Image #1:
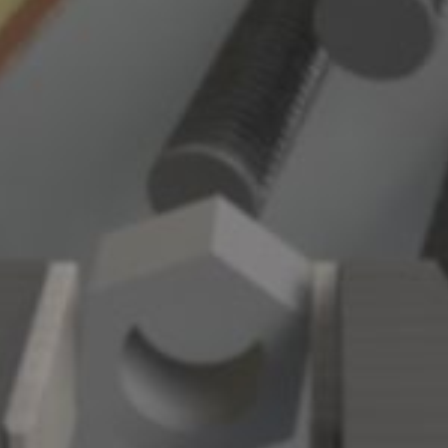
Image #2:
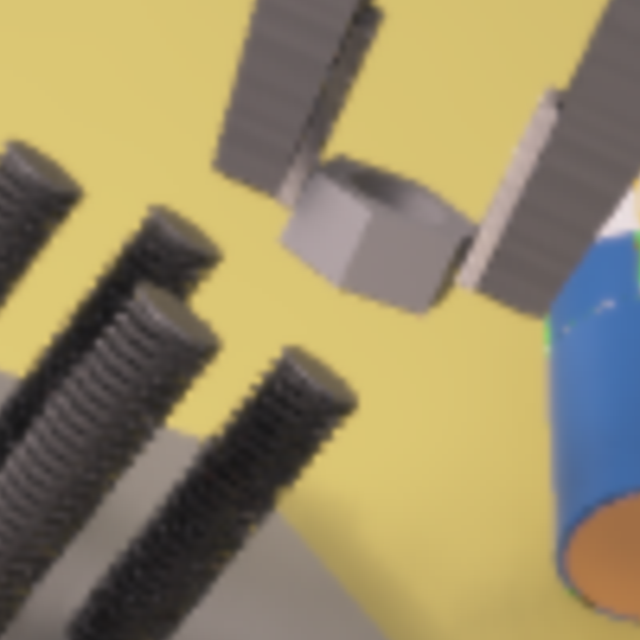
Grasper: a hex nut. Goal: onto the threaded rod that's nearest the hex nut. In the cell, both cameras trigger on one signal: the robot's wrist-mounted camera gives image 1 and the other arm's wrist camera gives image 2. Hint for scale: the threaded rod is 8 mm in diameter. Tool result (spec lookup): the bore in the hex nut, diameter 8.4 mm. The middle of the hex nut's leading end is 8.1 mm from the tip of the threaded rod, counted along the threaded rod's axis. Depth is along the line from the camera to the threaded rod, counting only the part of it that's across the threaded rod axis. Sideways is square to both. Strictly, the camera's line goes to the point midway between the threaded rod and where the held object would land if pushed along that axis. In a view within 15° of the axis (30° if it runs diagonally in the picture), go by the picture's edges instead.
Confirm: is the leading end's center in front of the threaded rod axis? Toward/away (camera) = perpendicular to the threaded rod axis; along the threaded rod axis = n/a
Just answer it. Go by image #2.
No
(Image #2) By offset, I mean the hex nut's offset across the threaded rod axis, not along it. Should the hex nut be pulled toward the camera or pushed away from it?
pulled
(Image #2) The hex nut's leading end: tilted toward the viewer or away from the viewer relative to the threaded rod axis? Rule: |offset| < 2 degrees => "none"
Away
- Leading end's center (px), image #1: (201, 302)
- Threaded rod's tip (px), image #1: (201, 199)
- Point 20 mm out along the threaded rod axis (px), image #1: (90, 411)
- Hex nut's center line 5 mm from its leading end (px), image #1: (195, 348)
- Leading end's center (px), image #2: (363, 272)
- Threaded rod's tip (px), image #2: (323, 373)
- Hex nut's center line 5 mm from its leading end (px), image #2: (388, 216)
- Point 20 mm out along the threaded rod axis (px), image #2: (481, 177)
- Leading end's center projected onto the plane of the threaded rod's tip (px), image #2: (300, 350)
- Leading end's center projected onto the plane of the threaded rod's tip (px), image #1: (239, 223)
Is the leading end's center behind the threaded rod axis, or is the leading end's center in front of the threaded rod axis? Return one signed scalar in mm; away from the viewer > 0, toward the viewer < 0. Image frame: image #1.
0.3
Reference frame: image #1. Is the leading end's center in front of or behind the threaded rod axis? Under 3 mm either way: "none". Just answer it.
none
